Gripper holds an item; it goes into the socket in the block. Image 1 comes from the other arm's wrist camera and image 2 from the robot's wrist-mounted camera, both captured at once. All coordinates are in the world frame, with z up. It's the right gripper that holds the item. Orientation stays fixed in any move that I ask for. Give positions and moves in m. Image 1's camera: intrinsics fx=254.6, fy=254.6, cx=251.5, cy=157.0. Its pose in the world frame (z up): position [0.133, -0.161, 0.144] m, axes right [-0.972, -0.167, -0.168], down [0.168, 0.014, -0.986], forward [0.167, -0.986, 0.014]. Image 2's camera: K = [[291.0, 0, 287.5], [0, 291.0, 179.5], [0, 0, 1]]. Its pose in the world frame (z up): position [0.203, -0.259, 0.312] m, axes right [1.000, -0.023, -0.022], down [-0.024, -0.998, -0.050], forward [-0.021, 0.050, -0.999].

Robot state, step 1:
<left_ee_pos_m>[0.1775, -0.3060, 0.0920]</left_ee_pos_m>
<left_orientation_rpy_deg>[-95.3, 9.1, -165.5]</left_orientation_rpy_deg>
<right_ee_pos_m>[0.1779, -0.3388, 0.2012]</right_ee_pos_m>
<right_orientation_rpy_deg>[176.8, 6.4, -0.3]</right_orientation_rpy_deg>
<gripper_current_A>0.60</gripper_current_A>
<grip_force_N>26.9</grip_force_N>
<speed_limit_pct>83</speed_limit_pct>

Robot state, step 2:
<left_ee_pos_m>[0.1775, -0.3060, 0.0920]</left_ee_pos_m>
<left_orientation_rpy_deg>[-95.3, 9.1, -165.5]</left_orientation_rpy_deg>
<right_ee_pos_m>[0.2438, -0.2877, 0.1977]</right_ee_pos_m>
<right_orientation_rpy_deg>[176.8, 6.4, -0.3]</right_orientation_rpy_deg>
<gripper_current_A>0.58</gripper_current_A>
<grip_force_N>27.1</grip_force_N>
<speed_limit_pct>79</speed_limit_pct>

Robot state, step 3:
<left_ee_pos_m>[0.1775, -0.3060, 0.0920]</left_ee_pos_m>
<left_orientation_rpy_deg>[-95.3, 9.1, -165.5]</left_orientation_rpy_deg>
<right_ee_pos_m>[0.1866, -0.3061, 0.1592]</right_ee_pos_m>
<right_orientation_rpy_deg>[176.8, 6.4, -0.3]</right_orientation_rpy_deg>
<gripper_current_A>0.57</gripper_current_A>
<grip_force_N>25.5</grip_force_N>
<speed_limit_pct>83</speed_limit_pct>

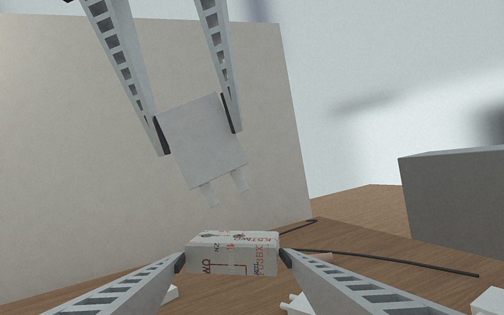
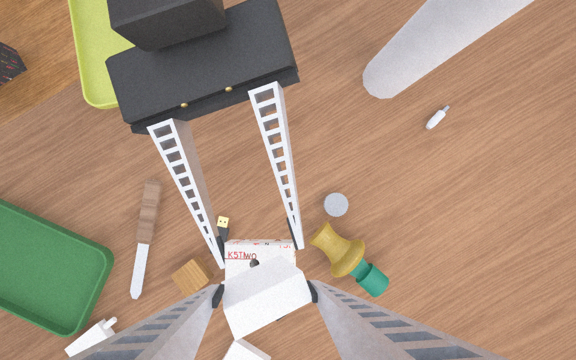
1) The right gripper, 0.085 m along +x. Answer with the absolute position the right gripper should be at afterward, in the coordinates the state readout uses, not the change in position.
[0.2716, -0.3061, 0.1592]

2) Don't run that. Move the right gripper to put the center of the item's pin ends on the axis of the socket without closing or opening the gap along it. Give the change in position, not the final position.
[0.0050, 0.0000, 0.0007]
